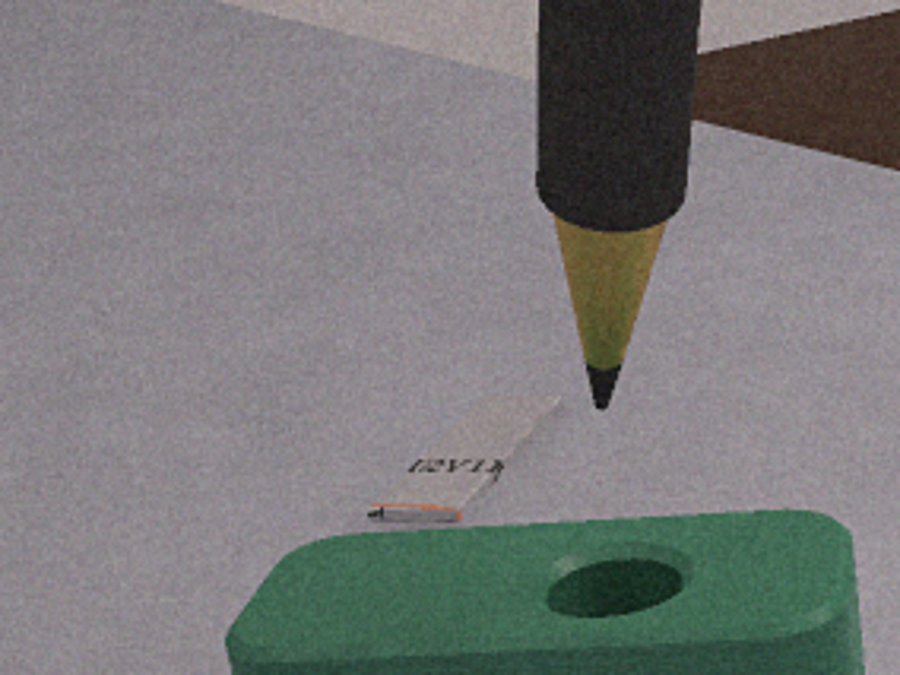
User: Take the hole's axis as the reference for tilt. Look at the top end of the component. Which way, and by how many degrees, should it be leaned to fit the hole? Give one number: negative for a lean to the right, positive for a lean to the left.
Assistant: +8°
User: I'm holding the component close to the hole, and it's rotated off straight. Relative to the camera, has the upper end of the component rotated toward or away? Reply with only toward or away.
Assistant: toward
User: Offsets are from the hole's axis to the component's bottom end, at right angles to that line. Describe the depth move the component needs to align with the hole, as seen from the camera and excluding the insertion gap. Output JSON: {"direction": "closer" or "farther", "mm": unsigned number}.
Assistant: {"direction": "farther", "mm": 3}
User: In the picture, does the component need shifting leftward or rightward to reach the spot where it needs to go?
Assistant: It needs shifting leftward.
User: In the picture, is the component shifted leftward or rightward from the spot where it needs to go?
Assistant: It's shifted rightward.
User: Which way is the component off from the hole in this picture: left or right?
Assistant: right
